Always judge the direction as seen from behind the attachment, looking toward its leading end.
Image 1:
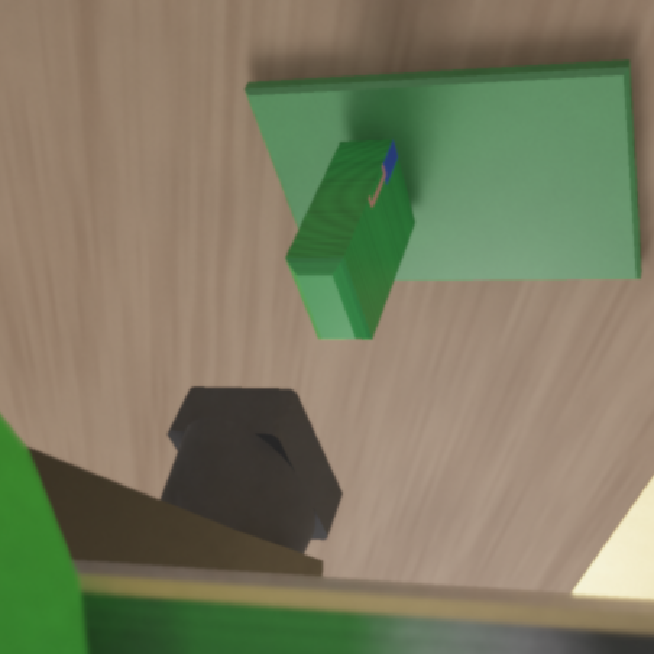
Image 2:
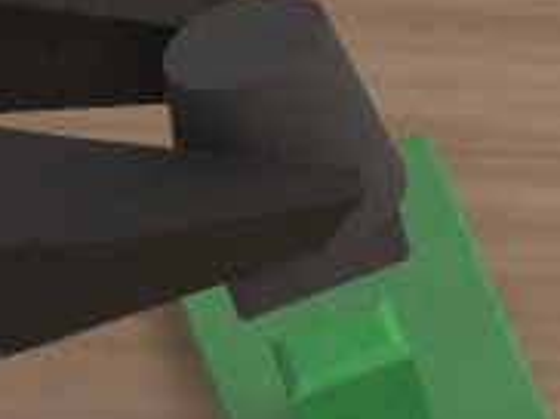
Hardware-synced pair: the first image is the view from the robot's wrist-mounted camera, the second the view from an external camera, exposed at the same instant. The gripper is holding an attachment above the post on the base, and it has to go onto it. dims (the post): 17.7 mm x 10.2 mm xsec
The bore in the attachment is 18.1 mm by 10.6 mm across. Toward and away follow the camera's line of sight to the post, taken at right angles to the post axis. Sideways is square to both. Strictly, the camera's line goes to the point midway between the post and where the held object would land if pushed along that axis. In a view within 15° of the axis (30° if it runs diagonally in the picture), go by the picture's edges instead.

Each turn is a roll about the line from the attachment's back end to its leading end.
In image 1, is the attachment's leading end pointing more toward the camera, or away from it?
away
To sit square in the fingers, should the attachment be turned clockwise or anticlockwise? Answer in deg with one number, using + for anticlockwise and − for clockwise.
0
